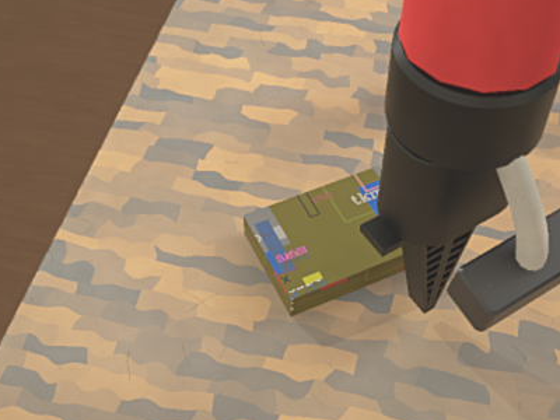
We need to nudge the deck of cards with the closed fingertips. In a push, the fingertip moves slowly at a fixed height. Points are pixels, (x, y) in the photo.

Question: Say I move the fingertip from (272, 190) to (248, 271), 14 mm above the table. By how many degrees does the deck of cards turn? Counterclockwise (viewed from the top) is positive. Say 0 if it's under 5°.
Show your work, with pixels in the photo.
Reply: In the photo, it goes mostly down.
The center of mass is at (336, 237). Projected to the push's height, it's at (337, 233).
The push's line passes left of the center of mass.
Pushing down, left of the center of mass, turns it counterclockwise.
Answer: 33
